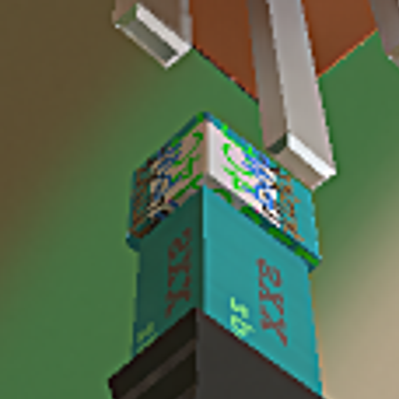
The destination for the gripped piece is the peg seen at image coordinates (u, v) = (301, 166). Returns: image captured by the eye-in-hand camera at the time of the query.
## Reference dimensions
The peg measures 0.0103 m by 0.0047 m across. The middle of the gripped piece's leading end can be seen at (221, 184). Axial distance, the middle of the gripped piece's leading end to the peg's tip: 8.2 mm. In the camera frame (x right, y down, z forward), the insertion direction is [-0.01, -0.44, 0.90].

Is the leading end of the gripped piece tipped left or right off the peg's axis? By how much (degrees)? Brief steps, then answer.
Leading end at (221, 184)
30 mm back along its center line: (225, 345)
If it were straight, that would be at (232, 350)
The difference has a component of 5.4 px left
At about 8.73 px/mm, that's 5.4 / 8.73 = 0.6 mm
Its tail end leans asin(0.6 / 30) = 1° that way, so its leading end points right
=> right, 1°
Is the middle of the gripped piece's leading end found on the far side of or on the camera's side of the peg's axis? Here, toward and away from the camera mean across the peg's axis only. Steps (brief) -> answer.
Leading end at (221, 184), peg at (301, 166)
Gap along the axis ≈ 8.2 mm
Pushed straight on, it lands at (219, 148)
Its miss has a component of 26.3 px towards the camera
Scale that way ≈ 5.61 px/mm
Offset = 26.3 / 5.61 = 4.7 mm
=> camera's side
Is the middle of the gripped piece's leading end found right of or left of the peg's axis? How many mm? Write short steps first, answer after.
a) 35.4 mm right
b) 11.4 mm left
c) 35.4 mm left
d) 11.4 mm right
Leading end at (221, 184), peg at (301, 166)
Gap along the axis ≈ 8.2 mm
Pushed straight on, it lands at (219, 148)
Its miss has a component of 79.1 px left
Scale that way ≈ 6.93 px/mm
Offset = 79.1 / 6.93 = 11.4 mm
=> b
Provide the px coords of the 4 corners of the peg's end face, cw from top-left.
(276, 155), (288, 146), (325, 177), (313, 186)
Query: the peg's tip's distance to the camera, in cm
17.5 cm
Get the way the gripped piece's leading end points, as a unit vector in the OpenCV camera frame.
[0.01, -0.42, 0.91]
